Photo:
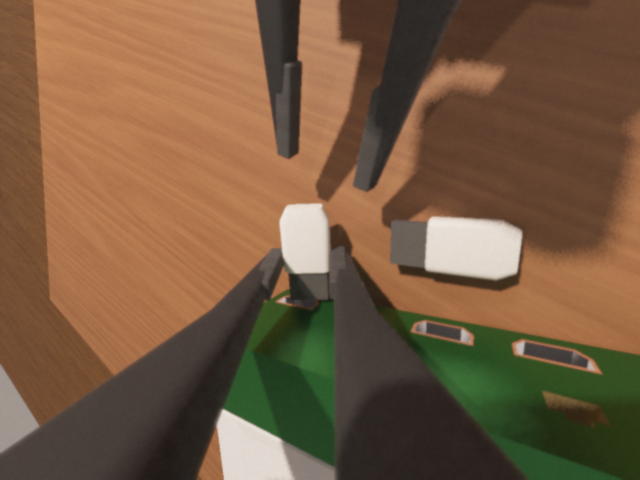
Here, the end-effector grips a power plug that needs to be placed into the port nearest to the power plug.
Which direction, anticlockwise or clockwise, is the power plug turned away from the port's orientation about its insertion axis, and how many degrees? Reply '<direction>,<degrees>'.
anticlockwise,26.1

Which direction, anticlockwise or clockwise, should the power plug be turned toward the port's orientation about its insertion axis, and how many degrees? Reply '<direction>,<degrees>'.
clockwise,26.1

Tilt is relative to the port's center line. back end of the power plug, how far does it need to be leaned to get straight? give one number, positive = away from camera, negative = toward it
+8.1°

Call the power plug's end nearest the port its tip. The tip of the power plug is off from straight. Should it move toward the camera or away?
toward

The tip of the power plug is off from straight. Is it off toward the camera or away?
away

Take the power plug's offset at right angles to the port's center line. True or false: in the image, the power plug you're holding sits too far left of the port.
False

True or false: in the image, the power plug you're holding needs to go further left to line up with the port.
True
